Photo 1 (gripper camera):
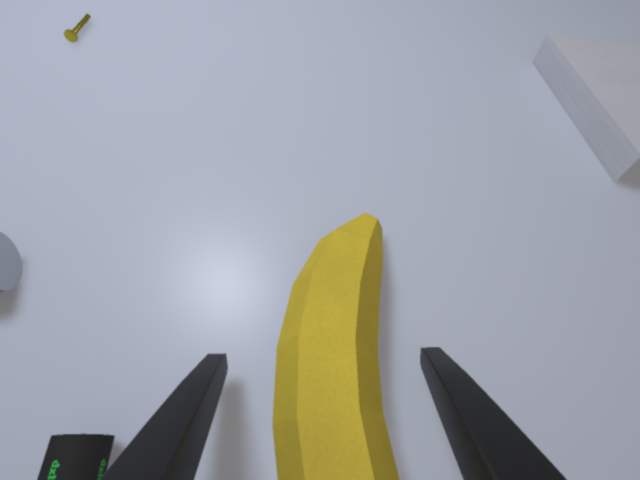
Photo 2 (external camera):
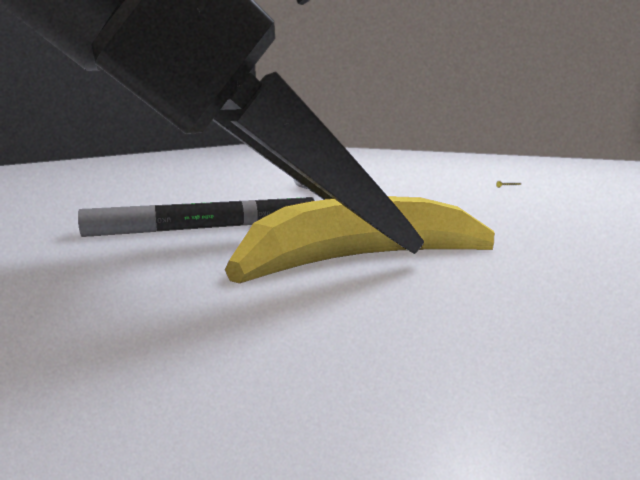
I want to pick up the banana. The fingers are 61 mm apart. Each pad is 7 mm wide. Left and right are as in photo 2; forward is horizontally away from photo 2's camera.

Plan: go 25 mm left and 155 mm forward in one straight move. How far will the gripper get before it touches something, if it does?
About 15 mm
